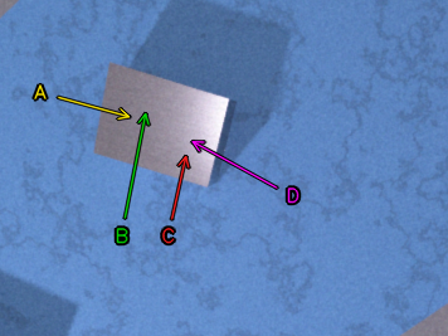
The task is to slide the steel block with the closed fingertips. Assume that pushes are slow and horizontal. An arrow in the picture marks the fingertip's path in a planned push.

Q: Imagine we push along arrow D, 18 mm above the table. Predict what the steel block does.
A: It slides along with almost no turn.
